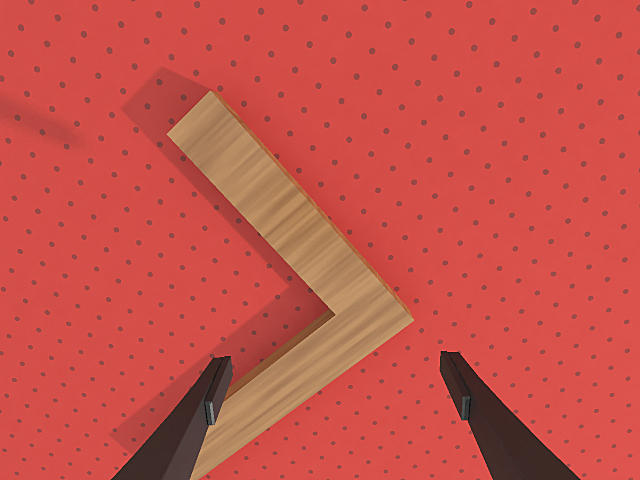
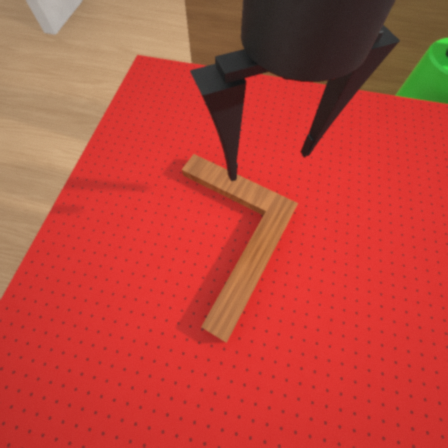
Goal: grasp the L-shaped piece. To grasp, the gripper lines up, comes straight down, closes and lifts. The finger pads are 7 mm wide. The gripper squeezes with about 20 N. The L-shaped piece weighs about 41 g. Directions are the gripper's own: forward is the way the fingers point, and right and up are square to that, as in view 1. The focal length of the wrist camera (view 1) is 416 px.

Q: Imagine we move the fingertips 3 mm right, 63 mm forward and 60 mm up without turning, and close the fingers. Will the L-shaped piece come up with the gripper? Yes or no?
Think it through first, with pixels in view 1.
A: Open fingertips: (260, 146) and (413, 140)
Their height above the table: 7 mm
Way in: a finger hits the L-shaped piece at (254, 139).
Answer: No

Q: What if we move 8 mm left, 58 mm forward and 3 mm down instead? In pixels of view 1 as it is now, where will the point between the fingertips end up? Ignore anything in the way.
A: (314, 294)

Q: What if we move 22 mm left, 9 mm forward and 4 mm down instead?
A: (266, 358)

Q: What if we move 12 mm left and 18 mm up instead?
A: (292, 308)
